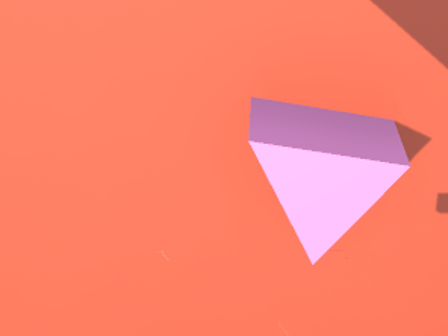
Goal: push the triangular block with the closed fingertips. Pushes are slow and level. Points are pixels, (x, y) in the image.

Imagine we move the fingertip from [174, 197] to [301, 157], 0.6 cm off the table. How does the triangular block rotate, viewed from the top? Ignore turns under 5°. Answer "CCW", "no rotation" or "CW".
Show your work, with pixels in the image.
In the image, it goes mostly right.
The center of mass is at [320, 167]. Projected to the push's height, it's at [318, 151].
The push's line passes through the center of mass.
Pushing right, through the center of mass, slides it with almost no turn.
Answer: no rotation
